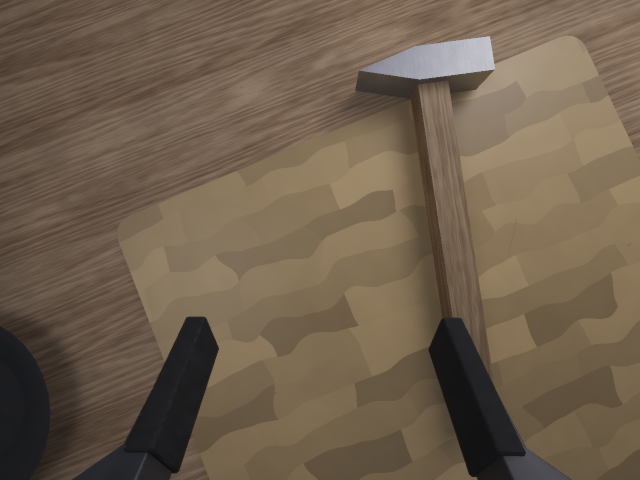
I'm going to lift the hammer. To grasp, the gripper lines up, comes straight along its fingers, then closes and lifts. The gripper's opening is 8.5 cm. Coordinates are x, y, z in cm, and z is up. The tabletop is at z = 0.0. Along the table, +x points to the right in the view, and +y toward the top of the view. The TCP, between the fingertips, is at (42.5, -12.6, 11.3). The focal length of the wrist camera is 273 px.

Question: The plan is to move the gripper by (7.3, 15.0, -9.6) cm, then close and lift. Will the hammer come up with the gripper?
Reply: Yes
